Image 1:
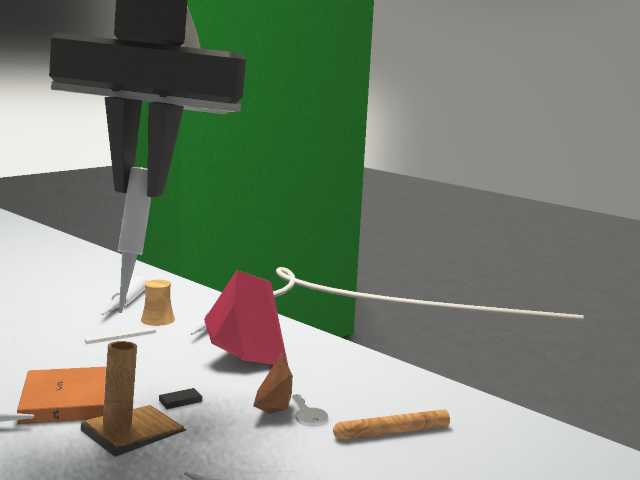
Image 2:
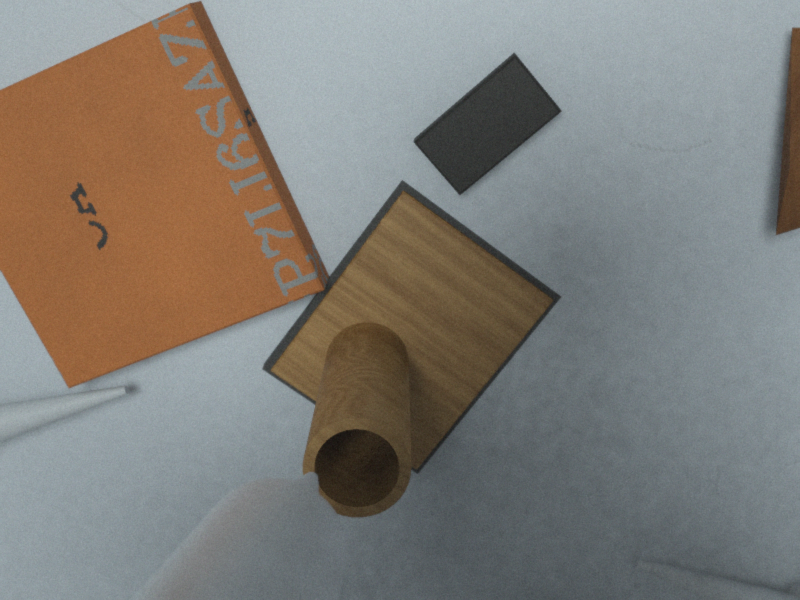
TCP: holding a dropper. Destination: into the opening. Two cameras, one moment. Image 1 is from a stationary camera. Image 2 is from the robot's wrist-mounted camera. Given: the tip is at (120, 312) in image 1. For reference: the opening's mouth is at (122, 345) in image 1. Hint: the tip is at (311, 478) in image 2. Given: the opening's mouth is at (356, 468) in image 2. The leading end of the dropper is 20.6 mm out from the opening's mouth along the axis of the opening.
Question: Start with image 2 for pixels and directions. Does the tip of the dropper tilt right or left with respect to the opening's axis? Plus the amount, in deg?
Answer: Right, 3°
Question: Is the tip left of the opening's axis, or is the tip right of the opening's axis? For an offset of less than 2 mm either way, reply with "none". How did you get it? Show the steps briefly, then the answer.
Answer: Tip at (311, 478), opening at (356, 468)
Gap along the axis ≈ 20.6 mm
Pushed straight in, it lands at (321, 427)
Its miss has a component of 41.1 px left
Scale that way ≈ 5.48 px/mm
Offset = 41.1 / 5.48 = 7.5 mm
So: Left
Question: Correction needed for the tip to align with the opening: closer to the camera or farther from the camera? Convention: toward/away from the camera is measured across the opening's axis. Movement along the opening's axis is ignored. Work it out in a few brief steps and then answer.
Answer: Image 2: tip at (311, 478), opening at (356, 468)
Image 1: tip at (120, 312), opening at (122, 345)
Let g be the gap along the axis, d the offset away from image 2's camera, and s the offset to the right in image 2
s ≈ -7.5 mm
In image 2 it looks 2.3 mm out along the axis: 0.43 g + 0.9 d + 0.04 s = 2.3
In image 1 it looks 22.8 mm out along the axis: 0.94 g - 0.29 d - 0.17 s = 22.8
Solving: g = 20.7 mm, d = -7.0 mm
So: Farther
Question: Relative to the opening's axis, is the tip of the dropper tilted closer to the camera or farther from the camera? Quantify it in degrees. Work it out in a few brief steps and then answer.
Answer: If it were straight, the dropper would be seen about 27° from end-on
It's seen about 12° from end-on
Its tail end leans 27 - 12 = 15° closer to the camera, so its tip points farther from the camera
So: Farther, 15°
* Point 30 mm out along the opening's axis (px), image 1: (125, 304)
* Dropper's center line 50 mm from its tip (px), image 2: (265, 567)
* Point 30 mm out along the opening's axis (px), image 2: (348, 554)
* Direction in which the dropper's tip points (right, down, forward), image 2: [0.01, -0.01, 1.00]
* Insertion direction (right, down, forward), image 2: [0.00, -0.27, 0.96]
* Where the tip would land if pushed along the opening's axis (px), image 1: (118, 340)
